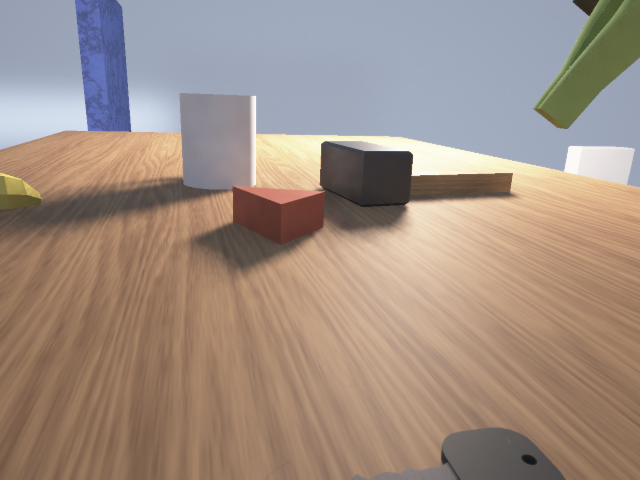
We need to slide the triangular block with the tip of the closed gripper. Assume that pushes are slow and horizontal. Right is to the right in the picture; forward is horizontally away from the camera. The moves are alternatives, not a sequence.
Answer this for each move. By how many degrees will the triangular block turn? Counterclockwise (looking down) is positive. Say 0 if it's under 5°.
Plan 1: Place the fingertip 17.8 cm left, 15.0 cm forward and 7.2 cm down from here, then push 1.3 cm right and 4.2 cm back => 11
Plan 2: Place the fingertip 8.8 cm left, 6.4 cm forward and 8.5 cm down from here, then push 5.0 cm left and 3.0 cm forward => 0
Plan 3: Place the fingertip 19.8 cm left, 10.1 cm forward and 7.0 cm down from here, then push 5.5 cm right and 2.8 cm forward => -69
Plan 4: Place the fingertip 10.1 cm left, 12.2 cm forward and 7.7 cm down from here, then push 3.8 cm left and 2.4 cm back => -18
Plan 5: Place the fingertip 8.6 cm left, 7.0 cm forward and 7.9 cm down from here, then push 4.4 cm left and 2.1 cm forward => 0
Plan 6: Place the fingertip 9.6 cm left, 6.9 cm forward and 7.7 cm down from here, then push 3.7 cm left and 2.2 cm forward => 0
